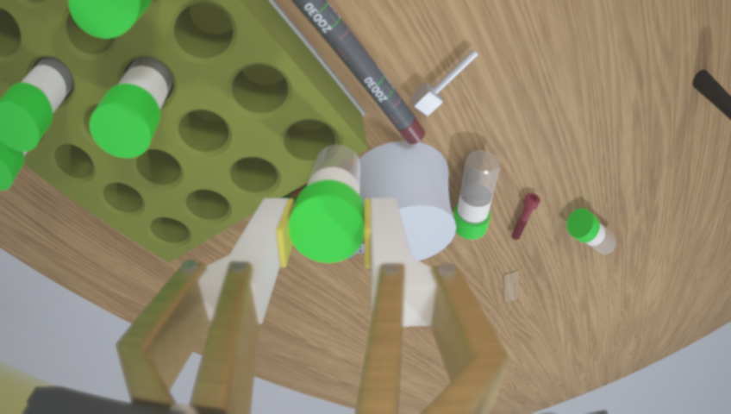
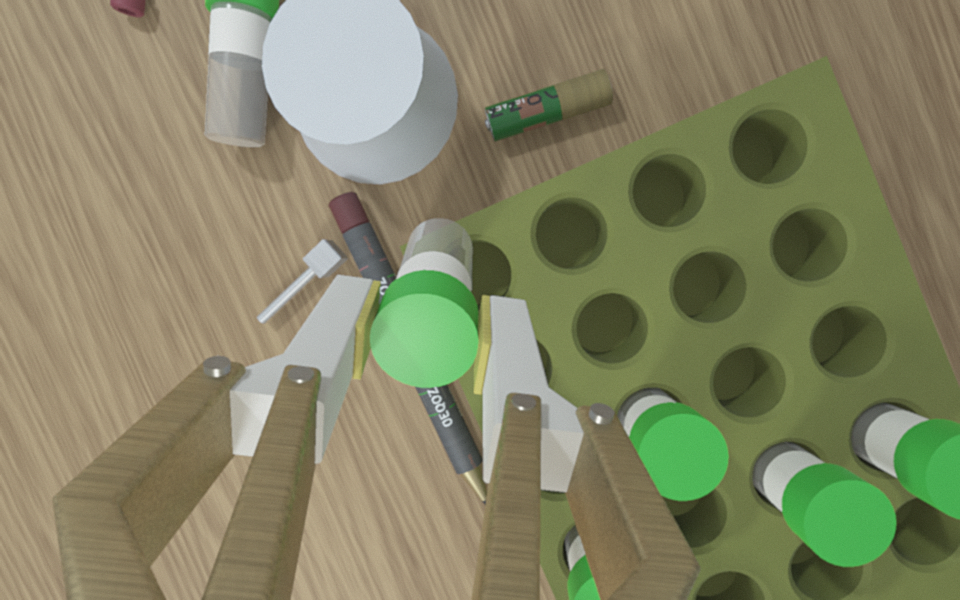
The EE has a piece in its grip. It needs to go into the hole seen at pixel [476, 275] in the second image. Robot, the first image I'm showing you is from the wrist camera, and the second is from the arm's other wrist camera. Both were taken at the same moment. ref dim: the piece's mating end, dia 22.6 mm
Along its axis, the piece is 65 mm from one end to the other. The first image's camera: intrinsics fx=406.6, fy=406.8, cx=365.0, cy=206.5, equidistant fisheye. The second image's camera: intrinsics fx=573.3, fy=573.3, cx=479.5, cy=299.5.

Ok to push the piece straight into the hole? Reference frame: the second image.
No. Tilt the piece's back end 3° to the left and 22° toward the top of the picture, pivoting on its tip. Shift the piece 0.012 m to the right and 0.010 m toward the bottom of the picture. Then slide it straight in.
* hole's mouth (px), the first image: (309, 143)
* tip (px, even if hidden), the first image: (337, 165)
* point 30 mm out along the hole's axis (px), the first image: (309, 185)
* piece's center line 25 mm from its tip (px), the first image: (334, 185)
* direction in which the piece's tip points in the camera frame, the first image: [0.00, -0.44, 0.90]
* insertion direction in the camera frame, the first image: [-0.11, -0.74, 0.67]
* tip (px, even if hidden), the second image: (440, 248)
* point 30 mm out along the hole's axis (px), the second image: (470, 277)
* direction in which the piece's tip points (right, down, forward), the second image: [0.00, -0.44, 0.90]
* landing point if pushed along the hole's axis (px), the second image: (443, 248)
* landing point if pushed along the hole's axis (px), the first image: (336, 153)
